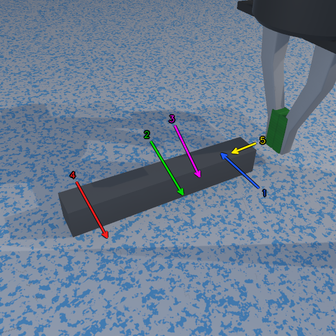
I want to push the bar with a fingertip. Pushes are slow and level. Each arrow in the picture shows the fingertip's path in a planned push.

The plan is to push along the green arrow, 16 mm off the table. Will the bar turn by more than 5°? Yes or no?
Yes
